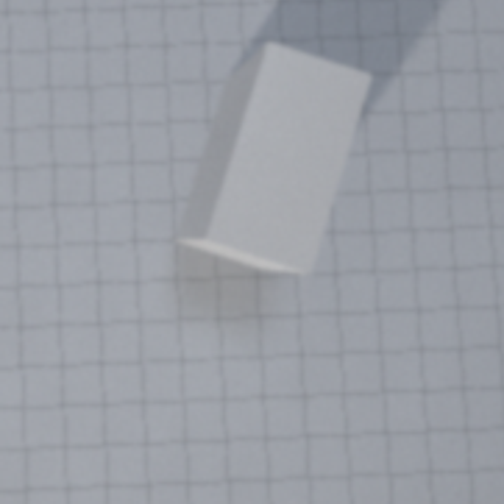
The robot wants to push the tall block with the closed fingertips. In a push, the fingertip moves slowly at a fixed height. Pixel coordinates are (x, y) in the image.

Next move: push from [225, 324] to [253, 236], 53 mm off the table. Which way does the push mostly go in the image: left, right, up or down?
up

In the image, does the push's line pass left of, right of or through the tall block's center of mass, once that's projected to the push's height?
Through it

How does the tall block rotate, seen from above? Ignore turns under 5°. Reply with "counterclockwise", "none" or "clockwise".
none
